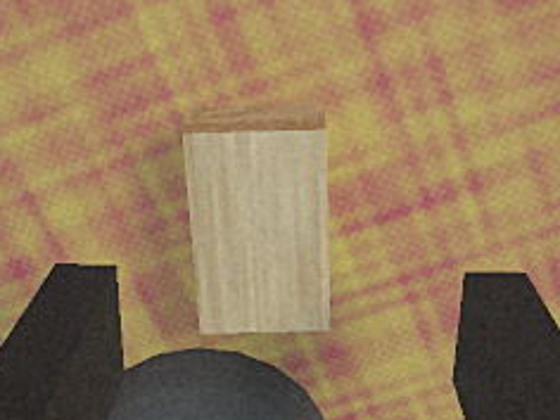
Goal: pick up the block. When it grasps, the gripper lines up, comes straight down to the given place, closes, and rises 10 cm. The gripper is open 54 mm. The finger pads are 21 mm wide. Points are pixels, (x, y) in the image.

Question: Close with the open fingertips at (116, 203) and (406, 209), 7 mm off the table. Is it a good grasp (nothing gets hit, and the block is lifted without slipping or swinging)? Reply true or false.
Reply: true
